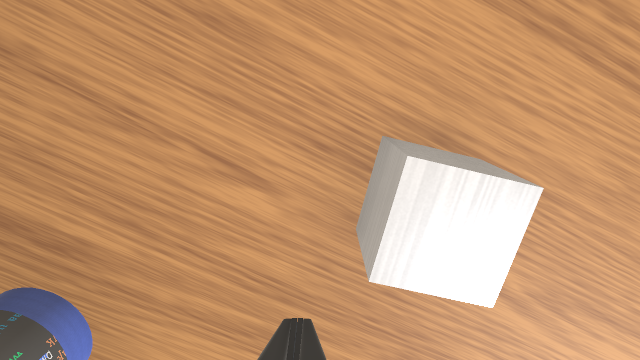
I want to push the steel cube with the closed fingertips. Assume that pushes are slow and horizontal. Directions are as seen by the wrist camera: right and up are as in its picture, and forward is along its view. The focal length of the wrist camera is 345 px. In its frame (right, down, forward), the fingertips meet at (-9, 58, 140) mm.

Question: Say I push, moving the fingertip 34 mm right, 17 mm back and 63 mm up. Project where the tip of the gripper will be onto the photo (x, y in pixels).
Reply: (390, 166)

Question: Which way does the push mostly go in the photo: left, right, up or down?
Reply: up

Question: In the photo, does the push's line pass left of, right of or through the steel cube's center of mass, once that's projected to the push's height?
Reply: Left of it

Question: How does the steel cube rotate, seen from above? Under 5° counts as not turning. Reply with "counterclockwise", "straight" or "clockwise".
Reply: clockwise
